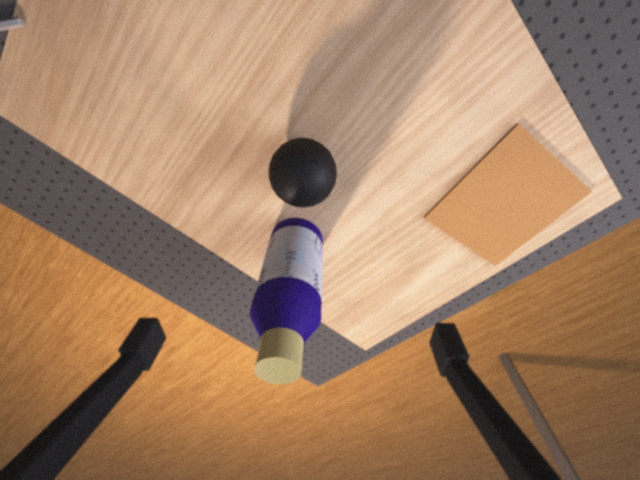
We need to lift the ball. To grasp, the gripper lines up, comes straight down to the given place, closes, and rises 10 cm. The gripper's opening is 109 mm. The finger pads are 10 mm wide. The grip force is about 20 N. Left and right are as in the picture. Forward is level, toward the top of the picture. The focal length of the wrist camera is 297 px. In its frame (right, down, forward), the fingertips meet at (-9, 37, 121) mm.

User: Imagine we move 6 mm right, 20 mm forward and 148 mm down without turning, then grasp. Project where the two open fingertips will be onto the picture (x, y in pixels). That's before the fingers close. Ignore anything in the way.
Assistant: (248, 159) and (388, 161)

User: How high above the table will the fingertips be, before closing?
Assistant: 16 mm

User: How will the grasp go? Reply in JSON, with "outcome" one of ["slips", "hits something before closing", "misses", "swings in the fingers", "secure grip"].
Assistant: {"outcome": "secure grip"}

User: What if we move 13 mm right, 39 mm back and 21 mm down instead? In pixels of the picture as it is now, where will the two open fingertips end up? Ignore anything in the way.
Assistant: (225, 345) and (428, 348)

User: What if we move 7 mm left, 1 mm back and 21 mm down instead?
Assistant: (169, 294) and (402, 298)
